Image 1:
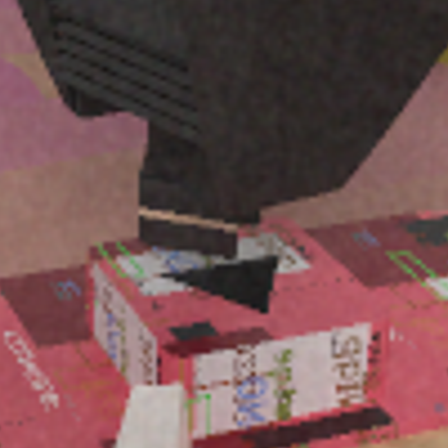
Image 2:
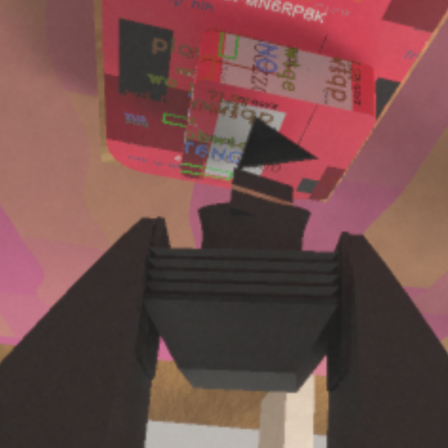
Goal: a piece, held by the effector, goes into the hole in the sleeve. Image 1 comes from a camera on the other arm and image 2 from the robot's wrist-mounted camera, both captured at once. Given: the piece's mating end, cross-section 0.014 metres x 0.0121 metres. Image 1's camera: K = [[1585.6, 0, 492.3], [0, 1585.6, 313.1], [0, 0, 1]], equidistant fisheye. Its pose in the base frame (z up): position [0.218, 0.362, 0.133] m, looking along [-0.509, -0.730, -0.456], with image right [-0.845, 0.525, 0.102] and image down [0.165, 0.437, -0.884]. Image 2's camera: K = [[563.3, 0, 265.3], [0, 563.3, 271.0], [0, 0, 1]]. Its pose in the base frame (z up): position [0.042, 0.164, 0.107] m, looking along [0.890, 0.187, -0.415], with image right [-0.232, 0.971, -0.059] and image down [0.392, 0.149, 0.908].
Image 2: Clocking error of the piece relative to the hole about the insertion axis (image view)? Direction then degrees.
CCW 17 deg
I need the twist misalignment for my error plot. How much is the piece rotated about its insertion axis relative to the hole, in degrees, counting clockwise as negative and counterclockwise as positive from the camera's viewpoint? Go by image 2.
17°
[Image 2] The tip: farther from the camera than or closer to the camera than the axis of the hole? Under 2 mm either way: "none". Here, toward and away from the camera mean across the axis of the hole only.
farther
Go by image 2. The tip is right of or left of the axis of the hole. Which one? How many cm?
0.24 cm left
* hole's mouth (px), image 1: (234, 280)
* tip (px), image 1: (198, 240)
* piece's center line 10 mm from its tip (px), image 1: (199, 173)
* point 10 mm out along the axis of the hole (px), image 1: (236, 214)
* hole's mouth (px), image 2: (270, 149)
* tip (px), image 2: (256, 185)
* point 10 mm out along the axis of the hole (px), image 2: (267, 189)
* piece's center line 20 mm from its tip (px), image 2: (249, 270)
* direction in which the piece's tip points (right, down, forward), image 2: [0.06, -0.91, 0.41]
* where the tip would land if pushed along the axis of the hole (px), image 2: (258, 161)
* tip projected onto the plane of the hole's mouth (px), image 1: (197, 281)
